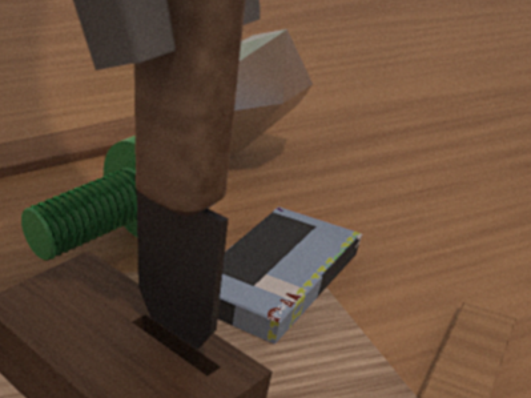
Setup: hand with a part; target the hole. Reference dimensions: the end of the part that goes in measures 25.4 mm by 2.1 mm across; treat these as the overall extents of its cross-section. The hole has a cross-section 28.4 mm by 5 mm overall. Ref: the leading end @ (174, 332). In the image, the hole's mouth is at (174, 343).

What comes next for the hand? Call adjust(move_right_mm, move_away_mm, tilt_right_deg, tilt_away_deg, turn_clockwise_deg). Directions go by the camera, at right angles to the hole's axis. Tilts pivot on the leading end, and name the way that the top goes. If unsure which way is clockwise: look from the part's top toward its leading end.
adjust(0.1, -0.1, 0, 0, 0)
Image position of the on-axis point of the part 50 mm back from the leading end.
(182, 134)
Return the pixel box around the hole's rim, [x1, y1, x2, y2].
[131, 314, 221, 376]
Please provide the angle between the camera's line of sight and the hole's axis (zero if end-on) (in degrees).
49°
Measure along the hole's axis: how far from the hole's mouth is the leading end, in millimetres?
3.7 mm
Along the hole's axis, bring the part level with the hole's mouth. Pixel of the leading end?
(174, 343)
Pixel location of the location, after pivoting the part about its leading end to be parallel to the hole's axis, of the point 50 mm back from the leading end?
(184, 134)
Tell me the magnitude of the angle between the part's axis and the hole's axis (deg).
0°
